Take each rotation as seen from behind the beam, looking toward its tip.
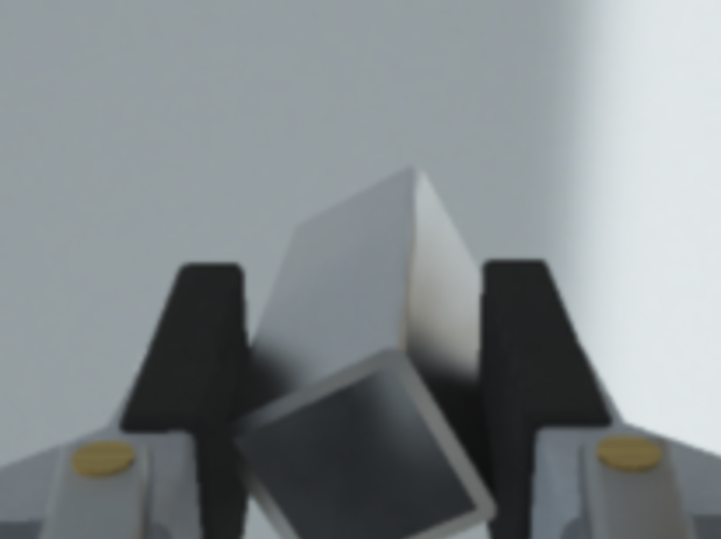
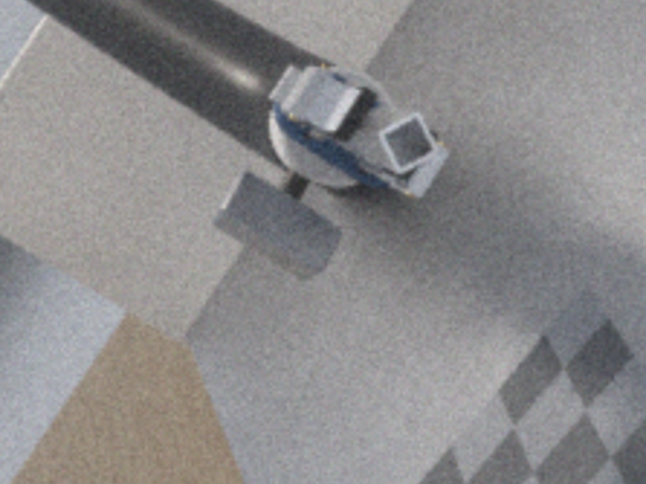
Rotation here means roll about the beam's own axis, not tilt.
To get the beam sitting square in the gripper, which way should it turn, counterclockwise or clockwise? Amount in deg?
29° clockwise

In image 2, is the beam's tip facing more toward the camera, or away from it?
toward

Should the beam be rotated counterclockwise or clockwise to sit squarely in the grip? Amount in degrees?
29° clockwise
